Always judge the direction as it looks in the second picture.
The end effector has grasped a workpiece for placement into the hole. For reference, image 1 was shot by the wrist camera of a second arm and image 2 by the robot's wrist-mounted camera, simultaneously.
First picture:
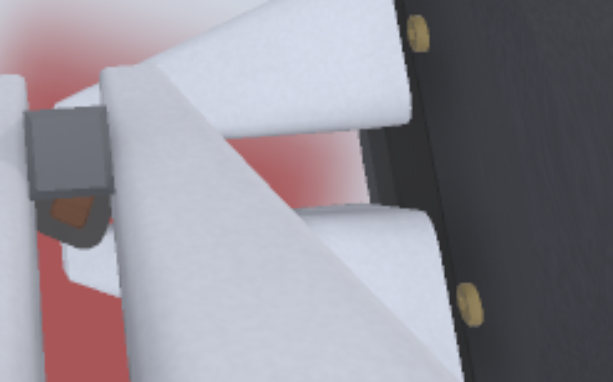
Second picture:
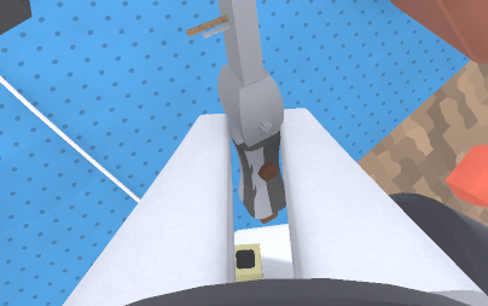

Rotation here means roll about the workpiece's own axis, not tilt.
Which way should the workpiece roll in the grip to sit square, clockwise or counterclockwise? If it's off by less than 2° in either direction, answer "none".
clockwise
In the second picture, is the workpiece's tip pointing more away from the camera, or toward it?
away
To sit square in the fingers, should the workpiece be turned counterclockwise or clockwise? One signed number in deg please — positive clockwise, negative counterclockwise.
+25
